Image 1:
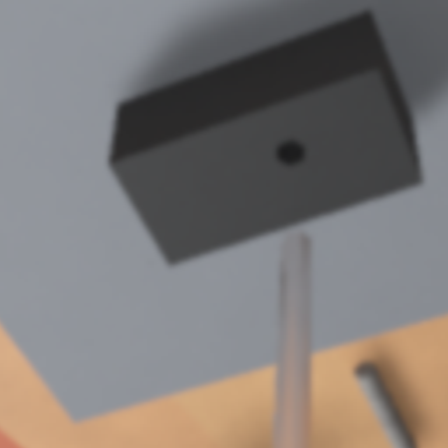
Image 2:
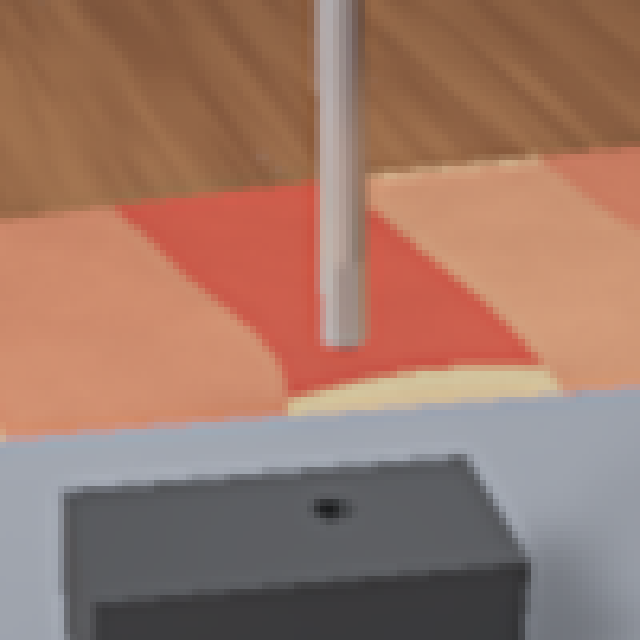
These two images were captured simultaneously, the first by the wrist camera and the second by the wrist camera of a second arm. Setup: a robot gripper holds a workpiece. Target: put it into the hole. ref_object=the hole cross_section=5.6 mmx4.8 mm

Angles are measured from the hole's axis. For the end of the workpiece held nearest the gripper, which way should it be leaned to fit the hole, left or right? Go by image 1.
right
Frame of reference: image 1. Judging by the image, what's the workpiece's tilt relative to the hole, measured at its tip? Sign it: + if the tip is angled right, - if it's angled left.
1.9°
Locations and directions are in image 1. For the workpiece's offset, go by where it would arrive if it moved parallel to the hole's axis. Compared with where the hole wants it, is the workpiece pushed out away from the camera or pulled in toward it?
Pushed out
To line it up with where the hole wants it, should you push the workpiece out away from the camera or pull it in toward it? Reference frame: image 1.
Pull in
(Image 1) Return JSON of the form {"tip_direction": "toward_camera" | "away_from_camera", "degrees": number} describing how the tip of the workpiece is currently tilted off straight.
{"tip_direction": "away_from_camera", "degrees": 1.8}
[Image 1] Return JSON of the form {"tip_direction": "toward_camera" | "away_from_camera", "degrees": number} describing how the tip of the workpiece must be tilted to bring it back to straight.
{"tip_direction": "toward_camera", "degrees": 1.8}
